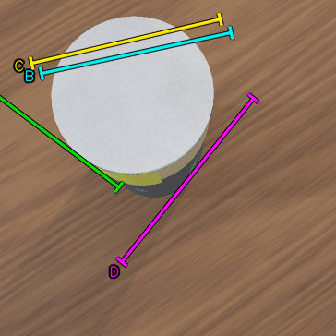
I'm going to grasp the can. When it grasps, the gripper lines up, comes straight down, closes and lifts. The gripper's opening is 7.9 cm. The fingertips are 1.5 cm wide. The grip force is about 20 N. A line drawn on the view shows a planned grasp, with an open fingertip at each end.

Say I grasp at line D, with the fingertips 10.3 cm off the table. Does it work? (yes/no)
no
